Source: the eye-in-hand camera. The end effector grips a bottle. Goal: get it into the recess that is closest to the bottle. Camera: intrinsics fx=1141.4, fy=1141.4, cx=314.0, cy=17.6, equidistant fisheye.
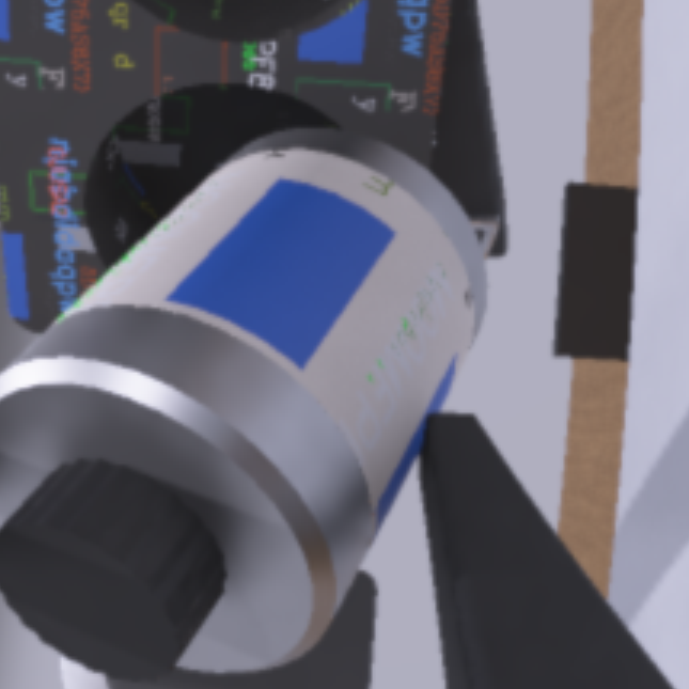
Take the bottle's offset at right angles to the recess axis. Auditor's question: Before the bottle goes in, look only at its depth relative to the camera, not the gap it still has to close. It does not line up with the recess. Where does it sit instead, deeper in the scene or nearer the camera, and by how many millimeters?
Nearer the camera, 2.6 mm
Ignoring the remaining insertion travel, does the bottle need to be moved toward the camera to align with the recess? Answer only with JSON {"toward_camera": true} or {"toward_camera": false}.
{"toward_camera": false}
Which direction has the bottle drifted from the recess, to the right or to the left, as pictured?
It has drifted to the right.
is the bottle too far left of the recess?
no
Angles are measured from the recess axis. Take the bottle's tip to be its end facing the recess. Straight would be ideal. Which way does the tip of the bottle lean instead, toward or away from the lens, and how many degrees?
Away from the lens, 1.8°
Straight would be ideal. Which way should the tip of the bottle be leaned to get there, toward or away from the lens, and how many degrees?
Toward the lens, 1.8°
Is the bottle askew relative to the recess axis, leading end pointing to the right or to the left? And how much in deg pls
21.5° right
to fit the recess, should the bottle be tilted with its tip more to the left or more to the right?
left
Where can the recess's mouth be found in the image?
(231, 216)
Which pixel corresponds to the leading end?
(342, 262)
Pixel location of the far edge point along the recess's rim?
(227, 332)
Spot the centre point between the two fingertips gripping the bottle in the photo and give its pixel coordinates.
(207, 429)
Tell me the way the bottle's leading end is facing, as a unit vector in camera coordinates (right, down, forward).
[0.38, -0.31, 0.87]
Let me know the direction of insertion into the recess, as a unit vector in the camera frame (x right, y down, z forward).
[0.01, -0.39, 0.92]
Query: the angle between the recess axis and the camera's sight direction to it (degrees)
33.3
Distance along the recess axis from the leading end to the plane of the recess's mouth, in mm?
15.4 mm
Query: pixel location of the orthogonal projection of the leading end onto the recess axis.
(223, 266)
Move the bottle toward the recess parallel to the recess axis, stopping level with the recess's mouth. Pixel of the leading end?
(342, 211)
